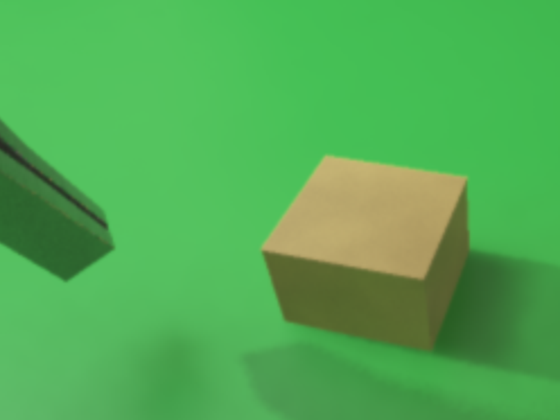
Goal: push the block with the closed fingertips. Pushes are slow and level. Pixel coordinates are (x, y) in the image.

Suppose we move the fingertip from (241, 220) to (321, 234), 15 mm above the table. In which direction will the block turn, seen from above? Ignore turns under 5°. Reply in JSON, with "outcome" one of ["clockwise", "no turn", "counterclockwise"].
{"outcome": "no turn"}
